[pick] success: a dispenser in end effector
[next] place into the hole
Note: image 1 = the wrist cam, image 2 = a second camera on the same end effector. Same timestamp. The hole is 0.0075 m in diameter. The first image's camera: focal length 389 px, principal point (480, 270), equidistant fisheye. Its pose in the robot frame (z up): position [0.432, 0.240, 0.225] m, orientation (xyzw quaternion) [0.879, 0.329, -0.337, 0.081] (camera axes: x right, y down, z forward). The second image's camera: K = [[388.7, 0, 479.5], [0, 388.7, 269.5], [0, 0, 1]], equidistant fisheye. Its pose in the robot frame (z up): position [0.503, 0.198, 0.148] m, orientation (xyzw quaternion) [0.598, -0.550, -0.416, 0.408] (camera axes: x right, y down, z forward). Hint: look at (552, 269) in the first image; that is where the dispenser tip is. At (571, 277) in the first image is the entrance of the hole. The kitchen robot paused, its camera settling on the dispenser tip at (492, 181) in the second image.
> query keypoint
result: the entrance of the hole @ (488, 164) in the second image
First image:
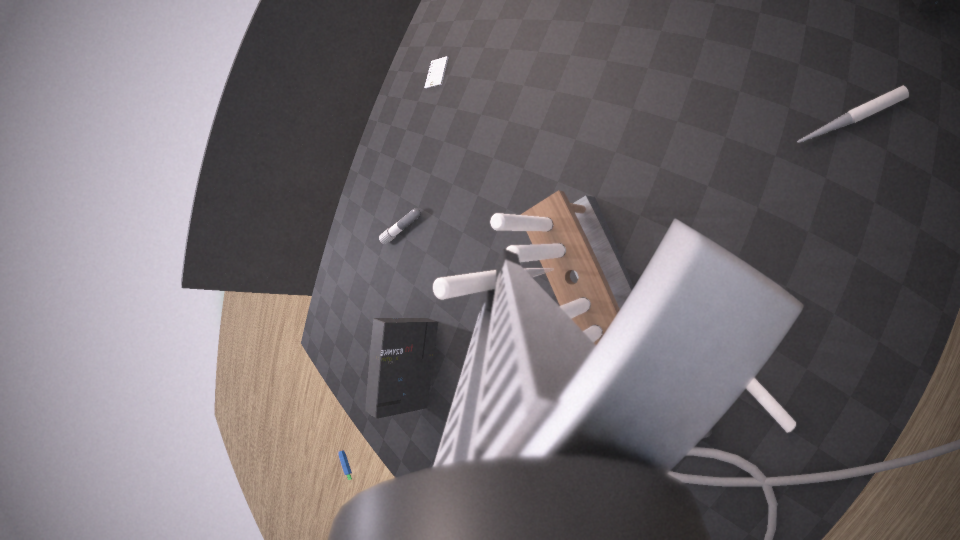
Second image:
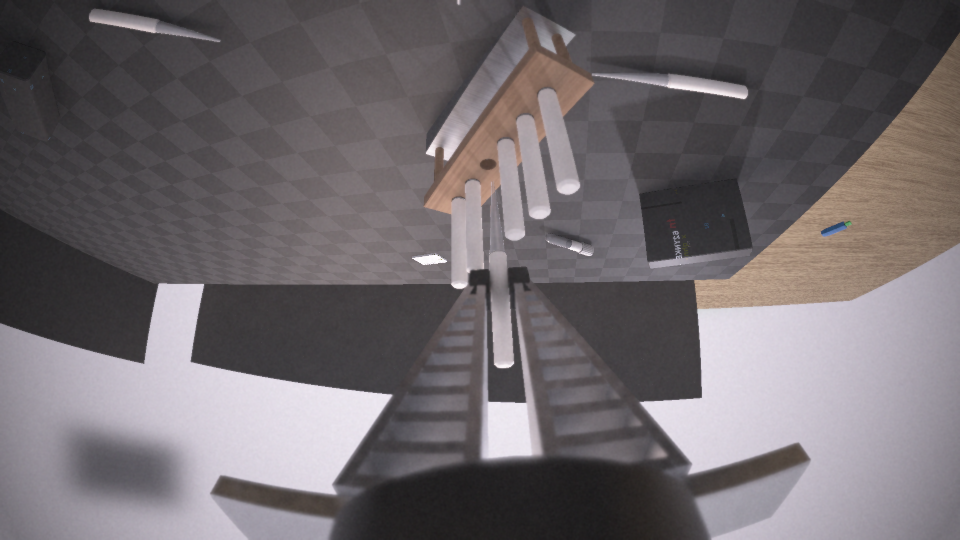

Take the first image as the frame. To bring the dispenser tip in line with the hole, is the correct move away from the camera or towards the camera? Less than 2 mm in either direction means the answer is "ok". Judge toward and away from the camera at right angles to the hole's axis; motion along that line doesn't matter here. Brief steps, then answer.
The first image: leading end at (552, 269), hole at (571, 277)
The second image: leading end at (492, 181), hole at (488, 164)
Let g be the gap along the axis, d the offset away from the first image's camera, and s the offset downward in the first image
s ≈ -6.0 mm
In the first image it looks 8.3 mm out along the axis: 0.39 g + 0.92 d + 0.04 s = 8.3
In the second image it looks 8.4 mm out along the axis: 0.73 g + 0.49 d - 0.47 s = 8.4
Solving: g = 2.0 mm, d = 8.4 mm
=> towards
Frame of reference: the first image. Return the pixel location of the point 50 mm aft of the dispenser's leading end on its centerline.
(499, 278)
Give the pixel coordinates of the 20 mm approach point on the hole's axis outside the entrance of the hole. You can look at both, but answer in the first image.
(554, 281)
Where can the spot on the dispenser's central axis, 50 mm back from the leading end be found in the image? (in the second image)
(499, 277)
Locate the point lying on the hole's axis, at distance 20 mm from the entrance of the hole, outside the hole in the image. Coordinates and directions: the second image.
(490, 199)
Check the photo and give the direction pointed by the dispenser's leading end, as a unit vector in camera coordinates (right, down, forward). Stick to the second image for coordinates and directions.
[-0.03, -0.89, 0.46]
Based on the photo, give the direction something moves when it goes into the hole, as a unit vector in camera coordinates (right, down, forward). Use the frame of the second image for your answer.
[-0.03, -0.89, 0.46]
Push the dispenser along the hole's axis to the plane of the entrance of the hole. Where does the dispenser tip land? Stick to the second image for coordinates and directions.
(492, 178)
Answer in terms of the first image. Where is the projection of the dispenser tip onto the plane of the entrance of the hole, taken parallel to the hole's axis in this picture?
(554, 268)
